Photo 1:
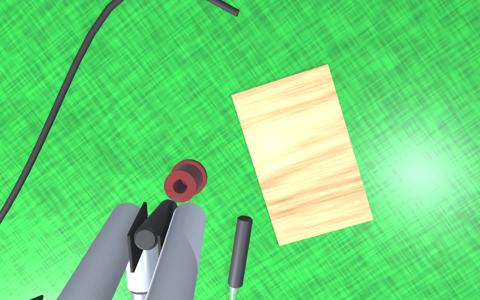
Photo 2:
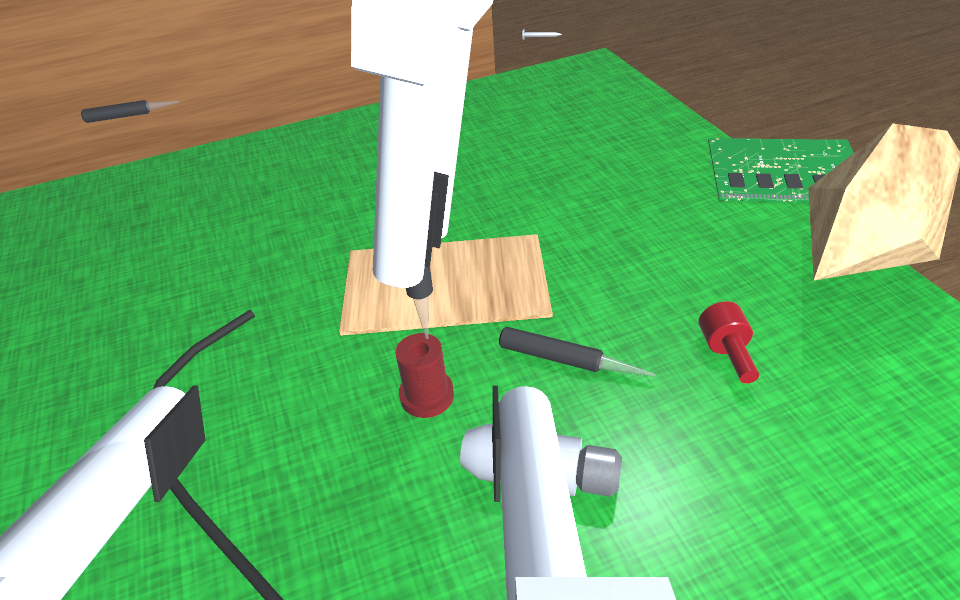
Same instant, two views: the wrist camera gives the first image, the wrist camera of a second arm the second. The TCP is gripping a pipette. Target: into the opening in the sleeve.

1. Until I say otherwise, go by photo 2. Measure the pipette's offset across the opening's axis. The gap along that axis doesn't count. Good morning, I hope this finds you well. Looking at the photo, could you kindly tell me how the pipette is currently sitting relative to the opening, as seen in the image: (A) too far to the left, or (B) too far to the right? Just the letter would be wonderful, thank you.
B

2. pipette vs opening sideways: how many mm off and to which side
4 mm, right

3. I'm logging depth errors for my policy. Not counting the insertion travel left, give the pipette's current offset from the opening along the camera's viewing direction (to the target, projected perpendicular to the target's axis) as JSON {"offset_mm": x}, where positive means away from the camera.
{"offset_mm": -2}

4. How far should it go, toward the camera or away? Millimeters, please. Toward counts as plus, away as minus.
-2 mm

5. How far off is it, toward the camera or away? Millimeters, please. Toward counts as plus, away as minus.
+2 mm
